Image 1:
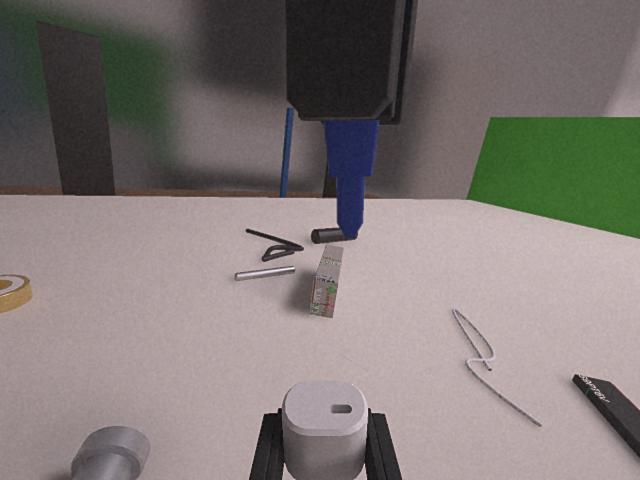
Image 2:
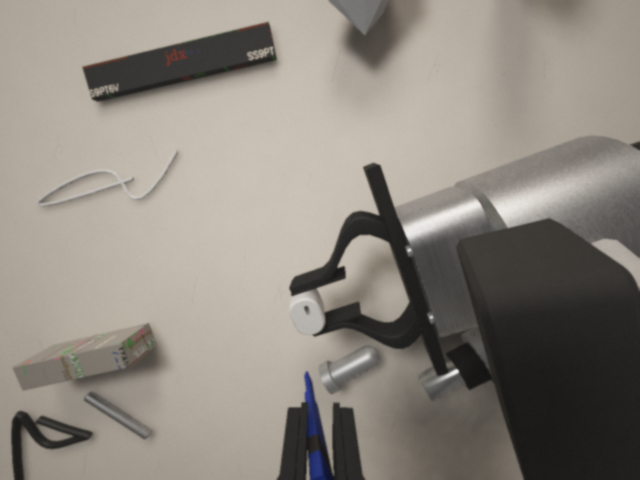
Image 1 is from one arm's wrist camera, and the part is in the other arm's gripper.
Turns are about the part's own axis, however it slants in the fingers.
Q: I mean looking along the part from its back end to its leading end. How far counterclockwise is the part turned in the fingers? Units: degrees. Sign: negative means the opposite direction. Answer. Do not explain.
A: 20.7

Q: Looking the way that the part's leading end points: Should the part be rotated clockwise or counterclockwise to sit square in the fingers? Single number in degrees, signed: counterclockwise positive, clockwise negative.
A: -20.7

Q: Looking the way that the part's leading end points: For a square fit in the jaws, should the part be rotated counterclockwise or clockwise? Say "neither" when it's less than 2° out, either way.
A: clockwise

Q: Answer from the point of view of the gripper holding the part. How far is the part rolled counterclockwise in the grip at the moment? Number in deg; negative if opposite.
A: 20.7

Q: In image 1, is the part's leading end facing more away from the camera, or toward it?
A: away
